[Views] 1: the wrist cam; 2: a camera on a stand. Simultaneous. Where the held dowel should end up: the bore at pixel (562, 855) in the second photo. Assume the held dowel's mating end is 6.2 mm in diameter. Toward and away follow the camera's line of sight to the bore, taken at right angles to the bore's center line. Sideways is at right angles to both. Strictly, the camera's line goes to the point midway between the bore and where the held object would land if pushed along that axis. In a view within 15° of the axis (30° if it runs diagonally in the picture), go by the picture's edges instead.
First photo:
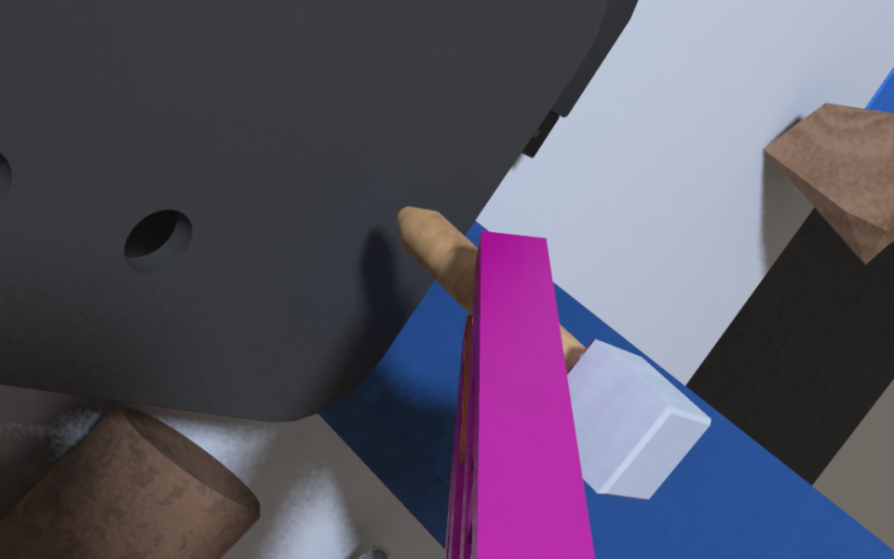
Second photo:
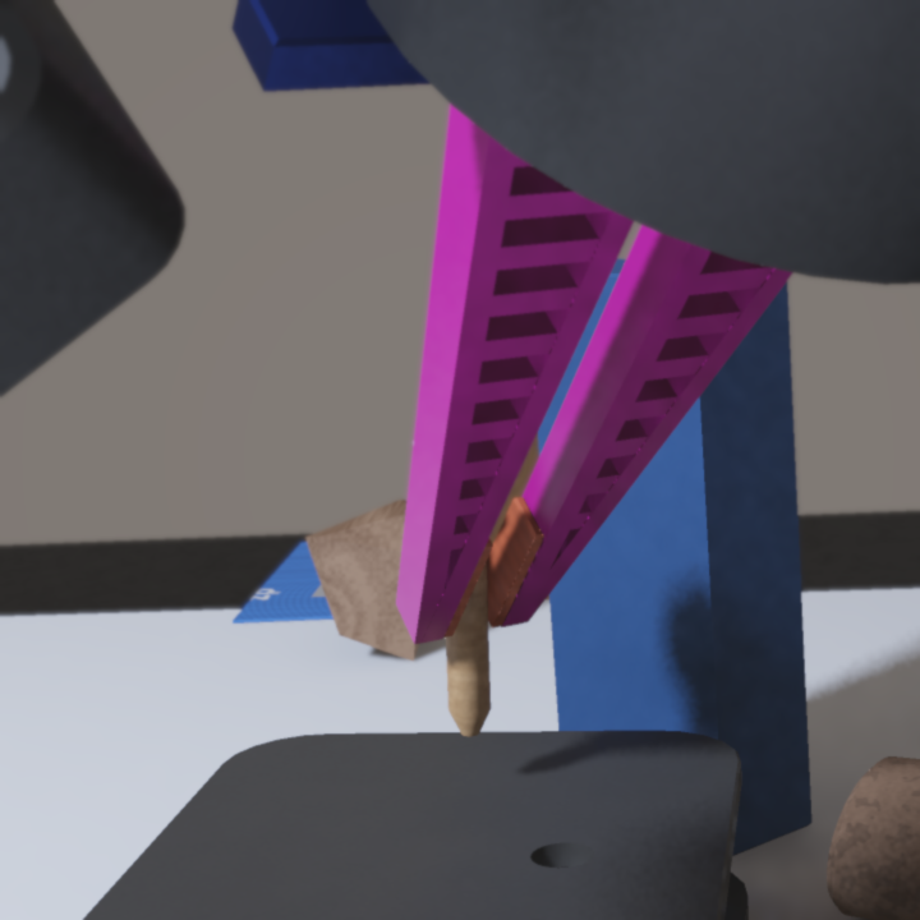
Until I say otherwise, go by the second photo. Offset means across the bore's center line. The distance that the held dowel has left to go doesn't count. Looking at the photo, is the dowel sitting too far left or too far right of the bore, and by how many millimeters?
Too far left, 11 mm

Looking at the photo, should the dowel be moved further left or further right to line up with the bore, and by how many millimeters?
Further right, 11 mm

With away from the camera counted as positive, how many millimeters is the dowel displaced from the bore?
26 mm

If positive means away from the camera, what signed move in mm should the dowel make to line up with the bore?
-26 mm

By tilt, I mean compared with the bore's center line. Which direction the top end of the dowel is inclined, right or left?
It is inclined to the right.

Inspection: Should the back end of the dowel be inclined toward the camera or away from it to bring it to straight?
The back end should be inclined 2° away from the camera.

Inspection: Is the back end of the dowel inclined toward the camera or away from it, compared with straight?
The back end is inclined 2° toward the camera.
